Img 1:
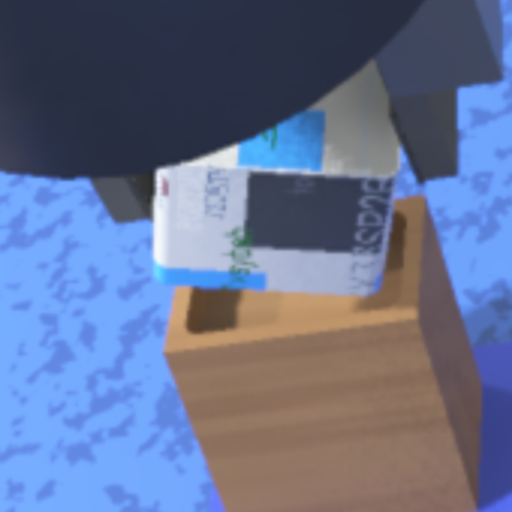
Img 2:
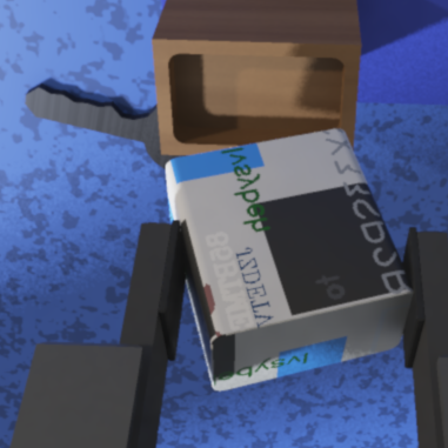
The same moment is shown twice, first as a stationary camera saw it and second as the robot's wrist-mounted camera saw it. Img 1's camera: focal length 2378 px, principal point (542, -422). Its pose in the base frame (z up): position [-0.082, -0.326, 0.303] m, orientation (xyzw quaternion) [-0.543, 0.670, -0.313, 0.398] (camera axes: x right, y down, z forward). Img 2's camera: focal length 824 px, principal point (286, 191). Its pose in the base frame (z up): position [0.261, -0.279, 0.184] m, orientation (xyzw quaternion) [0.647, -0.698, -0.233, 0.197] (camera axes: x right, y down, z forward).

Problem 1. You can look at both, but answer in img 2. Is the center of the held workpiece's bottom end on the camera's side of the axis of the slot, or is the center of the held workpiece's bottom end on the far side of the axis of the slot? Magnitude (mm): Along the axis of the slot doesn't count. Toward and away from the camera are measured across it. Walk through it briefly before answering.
Img 2: leading end at (256, 176), slot at (256, 102)
Img 1: leading end at (272, 229), slot at (297, 271)
Let g be the gap along the axis, d the offset away from img 2's camera, and s the offset to the right in img 2
s ≈ 1.4 mm
In img 2 it looks 13.3 mm out along the axis: 0.49 g + 0.87 d - 0.01 s = 13.3
In img 1 it looks 6.8 mm out along the axis: 0.73 g - 0.62 d - 0.28 s = 6.8
Solving: g = 15.5 mm, d = 6.6 mm
Final answer: Far side, 6.6 mm
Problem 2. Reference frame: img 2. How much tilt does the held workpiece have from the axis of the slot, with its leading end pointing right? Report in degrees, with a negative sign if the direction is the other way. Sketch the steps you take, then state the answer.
Leading end at (256, 176)
30 mm back along its center line: (304, 319)
If it were straight, that would be at (244, 289)
The difference has a component of 64.5 px right
At about 6.44 px/mm, that's 64.5 / 6.44 = 10.0 mm
Its rear end leans asin(10.0 / 30) = 19° that way, so its leading end points left
Final answer: -19
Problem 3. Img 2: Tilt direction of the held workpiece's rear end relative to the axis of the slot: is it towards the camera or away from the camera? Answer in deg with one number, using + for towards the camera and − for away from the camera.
-16
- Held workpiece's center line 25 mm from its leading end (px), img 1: (280, 141)
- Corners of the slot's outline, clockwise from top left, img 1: (200, 237), (407, 208), (399, 306), (182, 336)
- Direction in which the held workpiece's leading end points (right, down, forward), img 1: [-0.12, 0.68, 0.72]
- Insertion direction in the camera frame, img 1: [0.19, 0.85, 0.49]
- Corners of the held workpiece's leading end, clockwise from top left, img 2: (164, 159), (346, 126), (335, 192), (170, 224)
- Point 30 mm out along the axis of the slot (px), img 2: (246, 194)
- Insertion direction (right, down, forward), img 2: [0.03, -0.58, 0.81]
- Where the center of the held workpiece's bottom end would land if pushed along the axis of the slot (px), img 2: (260, 132)
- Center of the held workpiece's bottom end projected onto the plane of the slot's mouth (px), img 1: (298, 304)
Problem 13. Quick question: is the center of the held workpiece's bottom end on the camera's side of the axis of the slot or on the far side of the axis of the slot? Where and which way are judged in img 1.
Camera's side
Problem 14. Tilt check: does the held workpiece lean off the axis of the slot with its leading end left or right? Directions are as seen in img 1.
Left
